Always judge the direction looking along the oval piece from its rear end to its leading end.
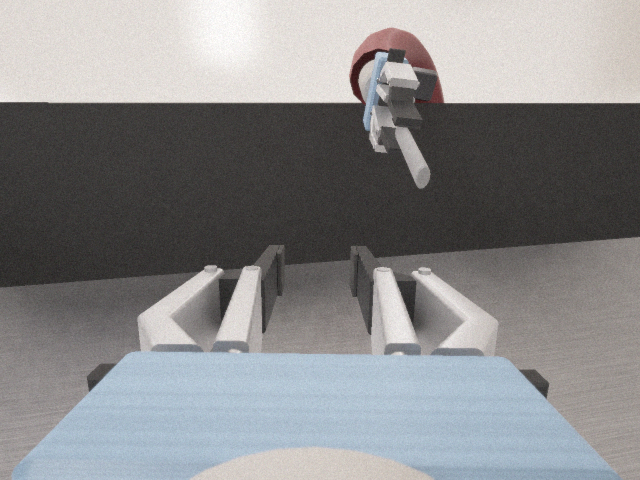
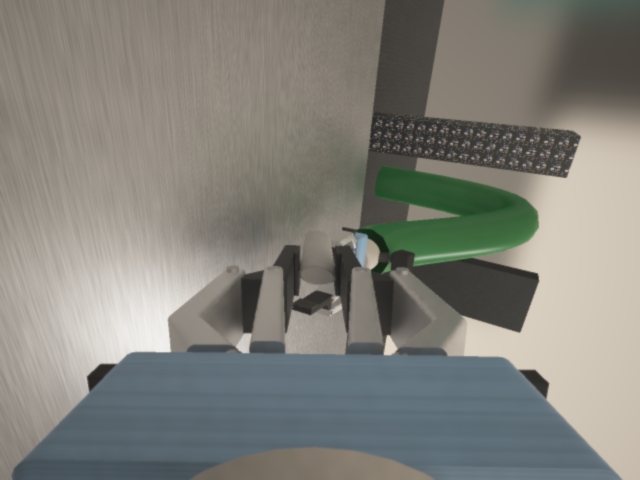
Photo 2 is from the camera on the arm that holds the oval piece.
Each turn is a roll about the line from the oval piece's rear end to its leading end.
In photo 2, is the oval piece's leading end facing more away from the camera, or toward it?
Away
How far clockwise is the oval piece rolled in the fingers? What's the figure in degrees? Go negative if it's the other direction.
8
